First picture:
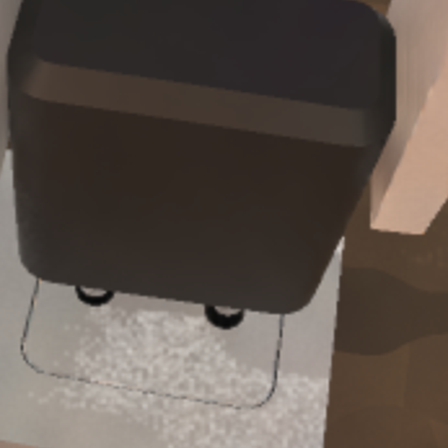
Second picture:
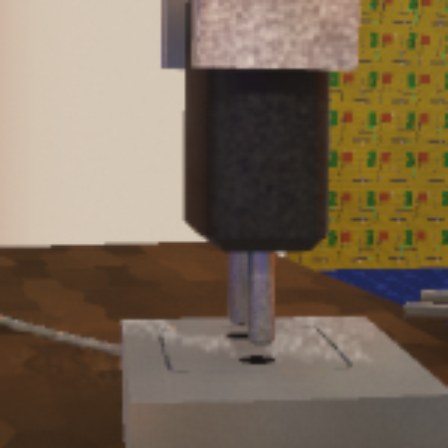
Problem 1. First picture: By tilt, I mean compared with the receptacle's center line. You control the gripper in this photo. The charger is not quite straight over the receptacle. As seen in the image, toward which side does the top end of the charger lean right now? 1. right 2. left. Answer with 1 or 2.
1

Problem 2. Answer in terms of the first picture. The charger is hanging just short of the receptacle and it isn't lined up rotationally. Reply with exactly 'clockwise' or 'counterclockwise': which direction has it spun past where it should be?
counterclockwise
